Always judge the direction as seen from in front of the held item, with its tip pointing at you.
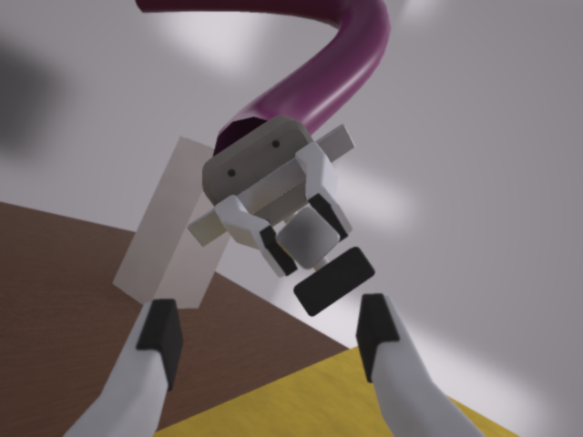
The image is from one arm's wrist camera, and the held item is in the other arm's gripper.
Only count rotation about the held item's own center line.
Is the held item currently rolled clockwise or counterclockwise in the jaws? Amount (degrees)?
counterclockwise, 11°
